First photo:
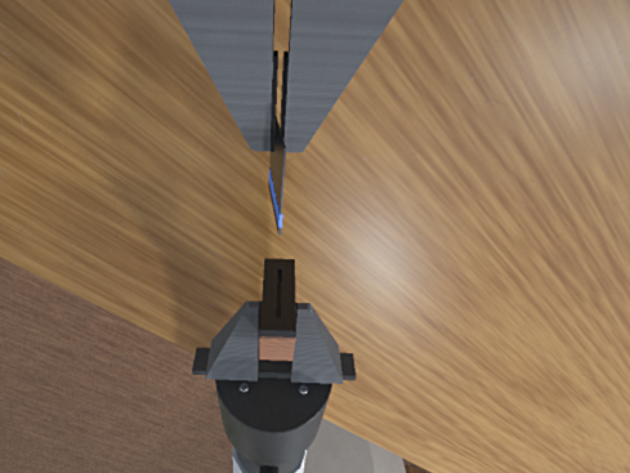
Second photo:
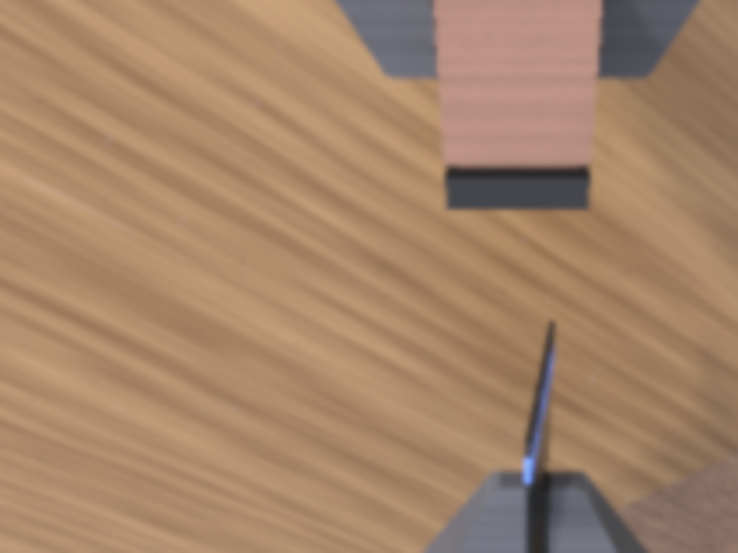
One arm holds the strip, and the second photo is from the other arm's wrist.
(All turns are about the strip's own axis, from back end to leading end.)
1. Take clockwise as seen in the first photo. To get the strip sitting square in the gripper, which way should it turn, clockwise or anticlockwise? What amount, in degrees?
clockwise, 10°
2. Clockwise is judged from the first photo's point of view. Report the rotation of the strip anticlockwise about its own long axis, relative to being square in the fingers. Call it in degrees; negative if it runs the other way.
10
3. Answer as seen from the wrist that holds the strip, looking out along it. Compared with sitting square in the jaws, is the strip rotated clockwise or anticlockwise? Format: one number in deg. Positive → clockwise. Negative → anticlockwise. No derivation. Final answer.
-10
